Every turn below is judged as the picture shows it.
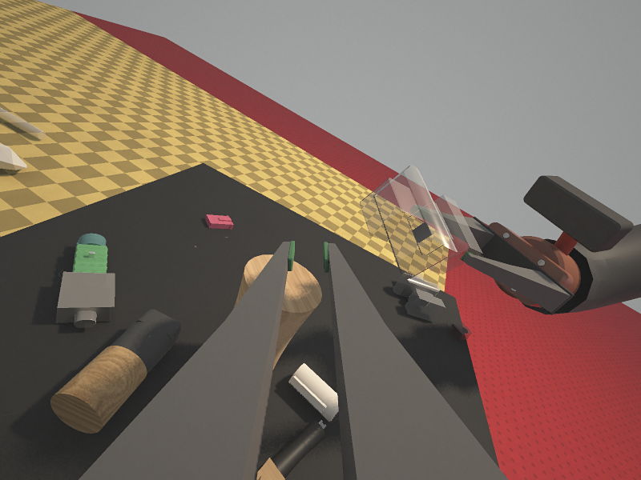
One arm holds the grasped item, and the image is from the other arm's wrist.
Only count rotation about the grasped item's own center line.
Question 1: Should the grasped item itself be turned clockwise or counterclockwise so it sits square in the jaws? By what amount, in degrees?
Counterclockwise, 19°
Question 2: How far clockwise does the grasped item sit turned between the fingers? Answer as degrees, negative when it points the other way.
19
